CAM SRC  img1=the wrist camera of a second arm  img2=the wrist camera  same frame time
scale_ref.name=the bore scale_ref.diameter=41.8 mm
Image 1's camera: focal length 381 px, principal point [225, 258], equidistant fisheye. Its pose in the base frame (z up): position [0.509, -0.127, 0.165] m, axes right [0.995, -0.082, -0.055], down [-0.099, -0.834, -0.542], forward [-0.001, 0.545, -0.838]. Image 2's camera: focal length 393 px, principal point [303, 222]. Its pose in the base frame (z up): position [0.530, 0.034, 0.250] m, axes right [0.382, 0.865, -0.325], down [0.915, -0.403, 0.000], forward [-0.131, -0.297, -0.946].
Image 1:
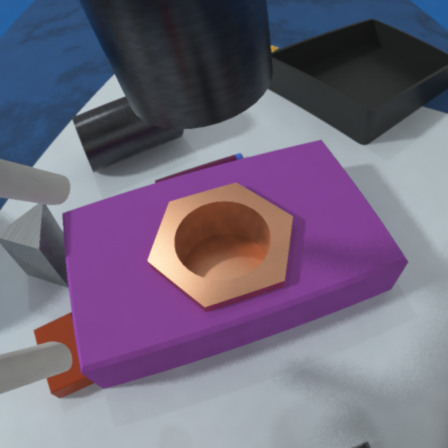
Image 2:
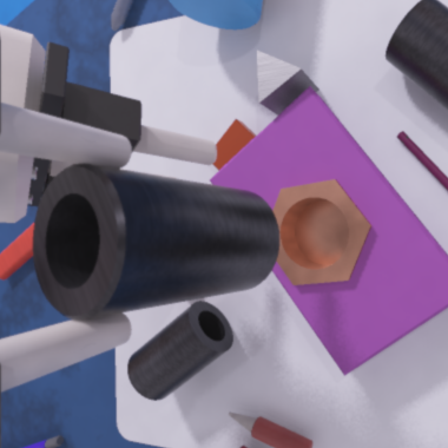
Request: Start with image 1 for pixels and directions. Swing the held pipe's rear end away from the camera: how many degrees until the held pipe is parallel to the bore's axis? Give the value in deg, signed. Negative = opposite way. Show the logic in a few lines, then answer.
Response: Leading end at [198, 75]
20 mm back along its center line: [180, 13]
If it were straight, that would be at [190, 6]
The difference has a component of 4.3 px nearer to the camera
At about 1.32 px/mm, that's 4.3 / 1.32 = 3.3 mm
Its rear end leans asin(3.3 / 20) = 9° that way, so its leading end points further from the camera
So: +9

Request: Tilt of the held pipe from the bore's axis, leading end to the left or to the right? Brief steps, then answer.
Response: Leading end at [198, 75]
20 mm back along its center line: [180, 13]
If it were straight, that would be at [190, 6]
The difference has a component of 9.9 px to the left
At about 4.32 px/mm, that's 9.9 / 4.32 = 2.3 mm
Its rear end leans asin(2.3 / 20) = 7° that way, so its leading end points to the right
So: right

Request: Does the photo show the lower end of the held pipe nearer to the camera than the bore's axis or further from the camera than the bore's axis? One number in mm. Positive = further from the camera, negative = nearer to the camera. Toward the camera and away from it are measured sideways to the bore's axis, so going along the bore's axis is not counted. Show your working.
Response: Image 1: leading end at [198, 75], bore at [222, 237]
Image 2: leading end at [237, 240], bore at [313, 233]
Let g be the gap along the axis, d the offset away from image 1's camera, and s the offset to the right in image 1
s ≈ -1.8 mm
In image 1 it looks 43.6 mm out along the axis: 0.59 g + 0.81 d + 0.01 s = 43.6
In image 2 it looks 29.5 mm out along the axis: 0.3 g - 0.9 d - 0.32 s = 29.5
Solving: g = 81.0 mm, d = -5.1 mm
So: -5.1

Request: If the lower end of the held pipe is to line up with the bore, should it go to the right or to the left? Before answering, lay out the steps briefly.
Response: Leading end at [198, 75], bore at [222, 237]
Gap along the axis ≈ 80.9 mm
Pushed straight in, it lands at [219, 247]
Its miss has a component of 4.2 px to the left
Scale that way ≈ 2.35 px/mm
Offset = 4.2 / 2.35 = 1.8 mm
So: right
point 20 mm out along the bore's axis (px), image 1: [218, 207]
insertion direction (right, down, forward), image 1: [0.05, 0.54, 0.84]
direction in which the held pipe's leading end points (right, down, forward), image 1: [0.15, 0.38, 0.91]
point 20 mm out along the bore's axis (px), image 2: [302, 234]
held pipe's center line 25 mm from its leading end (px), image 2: [189, 240]
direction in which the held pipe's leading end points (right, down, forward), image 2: [0.50, 0.04, 0.86]
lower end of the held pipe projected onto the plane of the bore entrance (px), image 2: [304, 234]

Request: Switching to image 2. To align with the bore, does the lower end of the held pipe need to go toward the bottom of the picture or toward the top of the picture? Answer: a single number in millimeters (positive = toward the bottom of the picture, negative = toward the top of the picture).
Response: 0.0
